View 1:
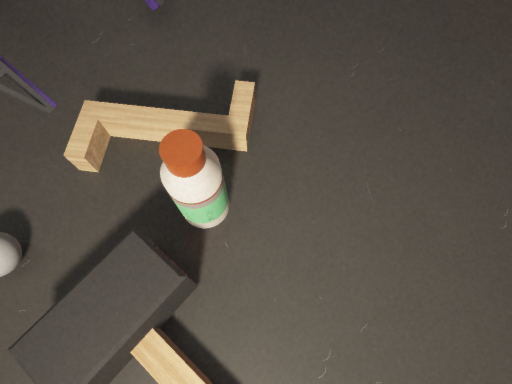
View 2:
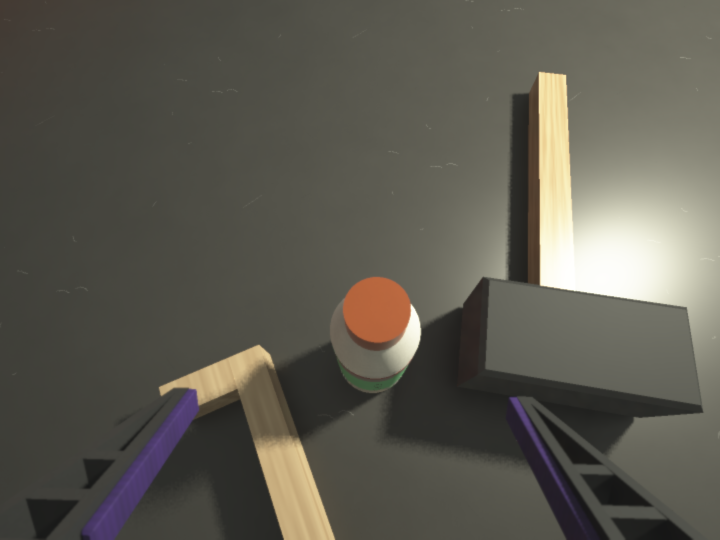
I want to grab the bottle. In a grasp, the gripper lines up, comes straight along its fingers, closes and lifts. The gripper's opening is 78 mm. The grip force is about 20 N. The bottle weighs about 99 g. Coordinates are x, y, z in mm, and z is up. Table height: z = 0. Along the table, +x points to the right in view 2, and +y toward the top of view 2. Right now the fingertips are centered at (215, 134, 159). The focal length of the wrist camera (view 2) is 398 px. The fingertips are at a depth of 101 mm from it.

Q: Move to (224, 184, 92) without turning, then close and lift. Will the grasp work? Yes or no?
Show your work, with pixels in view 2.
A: Open fingertips: (291, 299) and (462, 303)
Their height above the table: 92 mm
Way in: clear.
The fingers overlap it by 25 mm from their tips.
Width at the pads: 27 mm
Once gripped, the pads press on it head-on.
Weight: about 99 g
Center of mass: (373, 342)
The pads can hold that.
Answer: Yes

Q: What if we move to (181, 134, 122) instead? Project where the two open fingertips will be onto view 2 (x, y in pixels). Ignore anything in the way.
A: (143, 409) and (371, 415)
